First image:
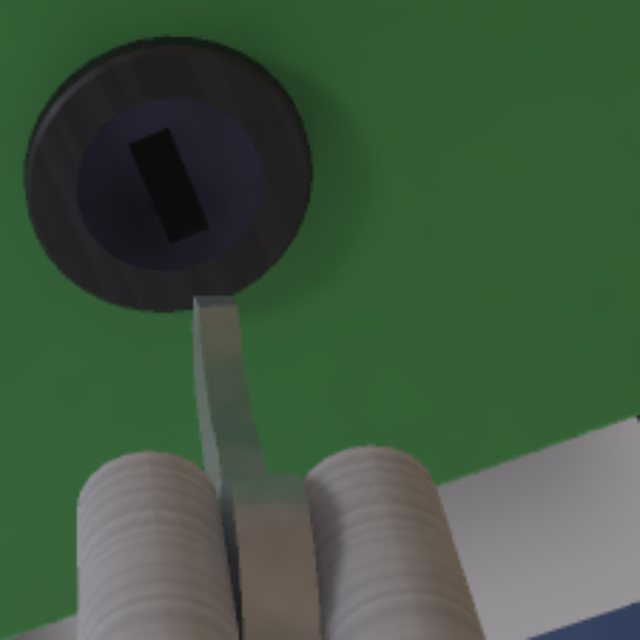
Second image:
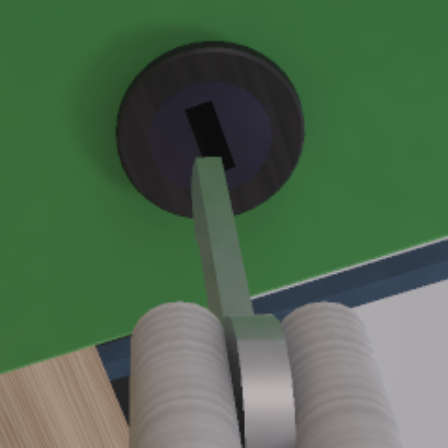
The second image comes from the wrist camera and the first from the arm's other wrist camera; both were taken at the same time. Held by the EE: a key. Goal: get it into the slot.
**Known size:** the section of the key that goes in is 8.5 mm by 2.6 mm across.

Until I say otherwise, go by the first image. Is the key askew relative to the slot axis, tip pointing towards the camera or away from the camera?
away
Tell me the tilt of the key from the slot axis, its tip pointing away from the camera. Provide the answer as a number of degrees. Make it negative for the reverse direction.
2.4
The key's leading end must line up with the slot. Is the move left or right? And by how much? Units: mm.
left, 1.1 mm
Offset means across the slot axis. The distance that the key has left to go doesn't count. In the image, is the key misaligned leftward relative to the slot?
No
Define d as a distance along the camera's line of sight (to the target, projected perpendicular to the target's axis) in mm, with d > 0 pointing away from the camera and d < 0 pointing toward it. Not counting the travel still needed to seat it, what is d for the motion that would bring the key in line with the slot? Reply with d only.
-3.0
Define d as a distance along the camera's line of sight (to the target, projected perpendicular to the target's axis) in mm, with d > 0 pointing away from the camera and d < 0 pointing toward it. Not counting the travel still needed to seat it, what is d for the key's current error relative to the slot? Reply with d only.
3.0
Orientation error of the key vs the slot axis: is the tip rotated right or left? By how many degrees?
right, 1.9°
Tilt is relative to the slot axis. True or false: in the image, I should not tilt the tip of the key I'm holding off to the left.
False
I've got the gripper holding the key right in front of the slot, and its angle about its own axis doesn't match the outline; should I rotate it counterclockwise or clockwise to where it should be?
Rotate it 21.4° counterclockwise.
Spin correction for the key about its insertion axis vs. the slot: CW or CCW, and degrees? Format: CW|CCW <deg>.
CCW 21.4
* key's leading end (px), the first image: (211, 311)
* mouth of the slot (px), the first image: (169, 186)
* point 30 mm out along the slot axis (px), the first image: (209, 377)
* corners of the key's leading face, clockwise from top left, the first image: (193, 295), (230, 295), (229, 327), (192, 328)
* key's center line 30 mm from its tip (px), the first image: (244, 538)
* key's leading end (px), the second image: (203, 179)
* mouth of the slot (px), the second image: (210, 138)
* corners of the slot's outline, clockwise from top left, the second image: (184, 109), (211, 100), (235, 166), (209, 175)
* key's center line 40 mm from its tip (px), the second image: (247, 421)
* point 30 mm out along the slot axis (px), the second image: (226, 270)
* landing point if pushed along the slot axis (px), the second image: (197, 117)
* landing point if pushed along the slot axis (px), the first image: (190, 217)
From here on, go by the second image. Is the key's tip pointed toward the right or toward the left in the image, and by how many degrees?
Toward the left, 2.1°
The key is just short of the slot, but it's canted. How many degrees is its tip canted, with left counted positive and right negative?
+2.1°
